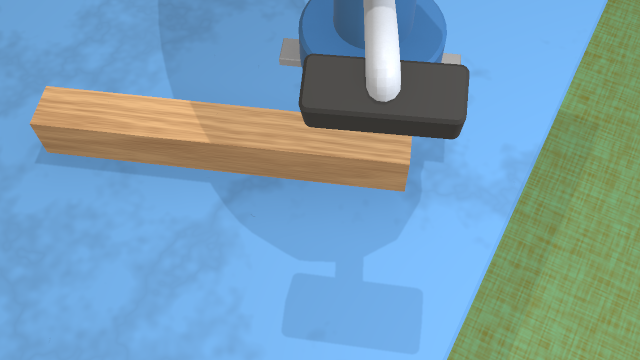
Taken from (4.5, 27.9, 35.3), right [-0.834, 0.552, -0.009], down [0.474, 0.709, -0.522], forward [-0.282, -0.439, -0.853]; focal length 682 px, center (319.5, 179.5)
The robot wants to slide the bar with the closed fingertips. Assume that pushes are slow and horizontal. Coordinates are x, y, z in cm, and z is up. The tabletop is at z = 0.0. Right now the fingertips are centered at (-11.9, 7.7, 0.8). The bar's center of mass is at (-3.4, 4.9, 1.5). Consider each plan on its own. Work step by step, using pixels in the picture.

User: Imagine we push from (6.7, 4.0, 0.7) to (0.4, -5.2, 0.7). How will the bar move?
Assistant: Center of mass: (224, 138)
Path: (65, 216) to (100, 68)
Looking along the push, its line passes 8.8 cm left of the center of mass.
Pushing on the left turns it clockwise.
Answer: It slides, and turns clockwise by about 30° (seen from above).

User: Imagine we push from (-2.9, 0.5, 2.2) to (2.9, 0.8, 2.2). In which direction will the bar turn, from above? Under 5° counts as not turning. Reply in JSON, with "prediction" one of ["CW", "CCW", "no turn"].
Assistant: Center of mass: (224, 138)
Path: (179, 88) to (95, 134)
Looking along the push, its line passes 4.4 cm right of the center of mass.
Pushing on the right turns it counterclockwise.
Answer: {"prediction": "CCW"}

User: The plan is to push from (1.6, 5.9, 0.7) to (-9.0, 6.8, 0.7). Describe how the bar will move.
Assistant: Center of mass: (224, 138)
Path: (158, 197) to (318, 126)
Looking along the push, its line passes 1.4 cm right of the center of mass.
Pushing on the right turns it counterclockwise.
Answer: It slides, and turns counterclockwise by about 10° (seen from above).

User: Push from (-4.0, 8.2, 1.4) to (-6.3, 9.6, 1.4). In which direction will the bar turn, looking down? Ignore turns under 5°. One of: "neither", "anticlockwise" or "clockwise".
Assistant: Center of mass: (224, 138)
Path: (259, 173) to (305, 171)
Looking along the push, its line passes 2.6 cm right of the center of mass.
The fingertip meets that side 80° from head-on, so it slides along it, and the force ends up near the center of mass.
Answer: neither
